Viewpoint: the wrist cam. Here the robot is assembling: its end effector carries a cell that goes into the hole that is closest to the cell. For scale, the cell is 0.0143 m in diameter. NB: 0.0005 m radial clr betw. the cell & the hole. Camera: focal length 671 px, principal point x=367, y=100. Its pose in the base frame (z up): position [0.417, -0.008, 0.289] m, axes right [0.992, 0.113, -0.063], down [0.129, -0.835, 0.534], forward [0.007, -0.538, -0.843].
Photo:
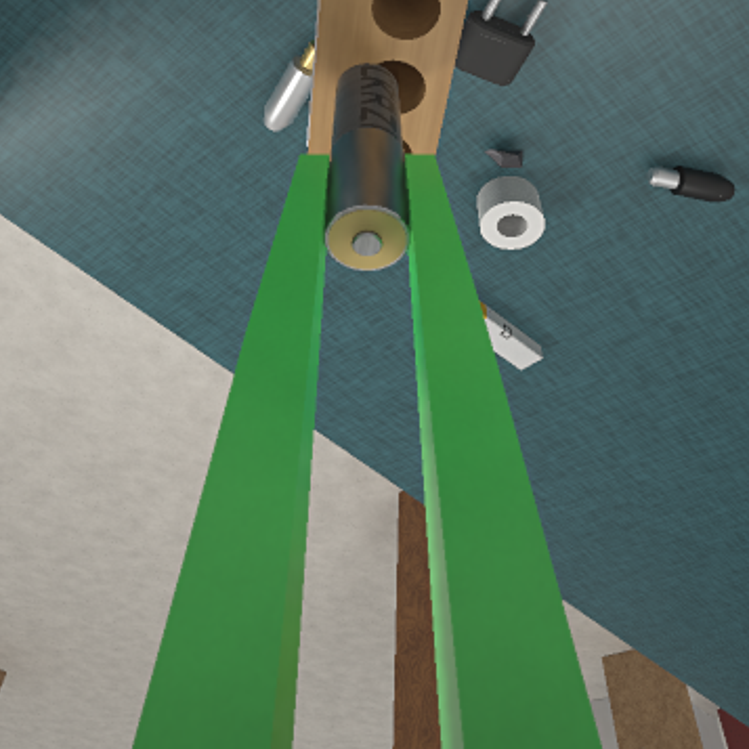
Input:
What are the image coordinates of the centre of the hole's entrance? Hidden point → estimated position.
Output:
x=393, y=88
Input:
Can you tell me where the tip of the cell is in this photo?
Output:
x=367, y=90
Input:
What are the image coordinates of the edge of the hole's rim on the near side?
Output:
x=396, y=60
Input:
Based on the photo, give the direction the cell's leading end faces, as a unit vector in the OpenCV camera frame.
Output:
[0.00, -0.51, 0.86]
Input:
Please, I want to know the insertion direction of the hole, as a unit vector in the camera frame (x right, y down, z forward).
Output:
[0.06, -0.53, 0.84]
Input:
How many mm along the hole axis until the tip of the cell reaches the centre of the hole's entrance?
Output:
6.8 mm
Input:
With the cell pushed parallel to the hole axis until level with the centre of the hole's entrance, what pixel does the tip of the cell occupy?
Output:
x=368, y=75
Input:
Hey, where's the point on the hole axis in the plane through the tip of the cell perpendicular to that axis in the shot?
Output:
x=392, y=103
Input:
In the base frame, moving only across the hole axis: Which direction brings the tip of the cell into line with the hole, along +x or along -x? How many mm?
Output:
+x, 6.2 mm
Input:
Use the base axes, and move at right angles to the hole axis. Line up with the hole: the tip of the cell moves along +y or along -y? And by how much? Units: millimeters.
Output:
-y, 2.7 mm
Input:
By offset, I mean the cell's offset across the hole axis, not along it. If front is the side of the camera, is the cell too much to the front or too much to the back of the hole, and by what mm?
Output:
Too much to the front, 3.0 mm.
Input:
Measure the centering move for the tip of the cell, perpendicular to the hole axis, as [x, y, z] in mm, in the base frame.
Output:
[6.2, -2.7, 0.0]
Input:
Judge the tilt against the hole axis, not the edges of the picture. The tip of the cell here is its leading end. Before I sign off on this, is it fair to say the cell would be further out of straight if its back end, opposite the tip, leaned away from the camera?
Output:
No
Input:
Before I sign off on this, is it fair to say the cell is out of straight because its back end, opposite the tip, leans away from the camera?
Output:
No
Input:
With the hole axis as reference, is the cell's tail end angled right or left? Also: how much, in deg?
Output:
Right, 3 deg
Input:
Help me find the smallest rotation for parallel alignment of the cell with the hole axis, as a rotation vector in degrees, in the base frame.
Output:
[2, -3, 0]
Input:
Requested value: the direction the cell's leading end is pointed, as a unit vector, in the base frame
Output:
[-0.06, -0.04, -1.00]
